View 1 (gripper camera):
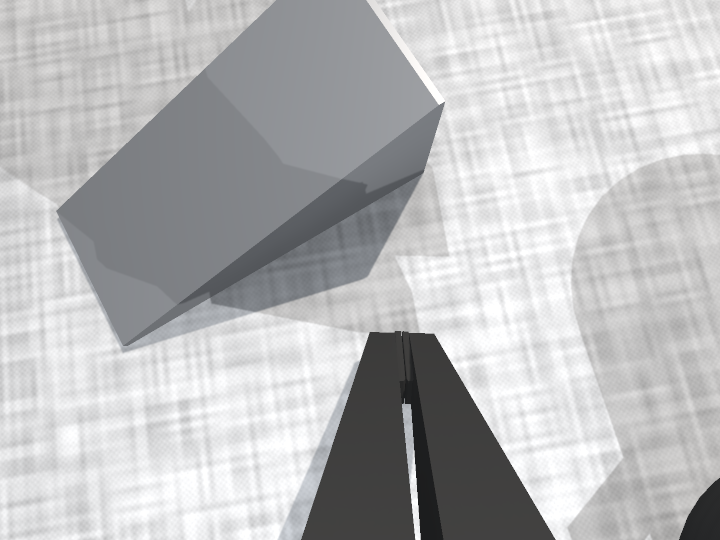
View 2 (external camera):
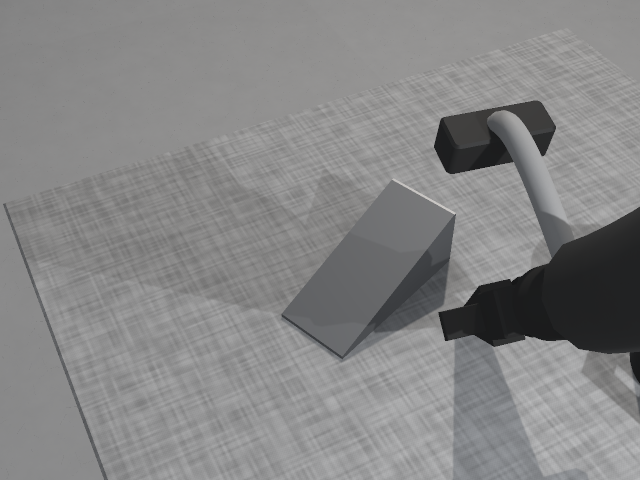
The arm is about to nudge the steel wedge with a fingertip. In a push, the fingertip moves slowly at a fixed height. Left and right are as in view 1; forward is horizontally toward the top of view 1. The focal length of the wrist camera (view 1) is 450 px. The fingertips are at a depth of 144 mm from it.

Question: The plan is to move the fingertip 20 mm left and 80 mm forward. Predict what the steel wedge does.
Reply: It slides, and turns counterclockwise by about 30° (seen from above).

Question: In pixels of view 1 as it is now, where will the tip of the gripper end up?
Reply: (339, 111)

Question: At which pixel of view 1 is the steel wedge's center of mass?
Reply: (275, 149)

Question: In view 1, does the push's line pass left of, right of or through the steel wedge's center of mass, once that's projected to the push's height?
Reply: Right of it

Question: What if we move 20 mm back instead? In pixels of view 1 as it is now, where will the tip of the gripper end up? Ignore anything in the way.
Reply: (401, 405)

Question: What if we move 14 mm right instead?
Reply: (444, 342)
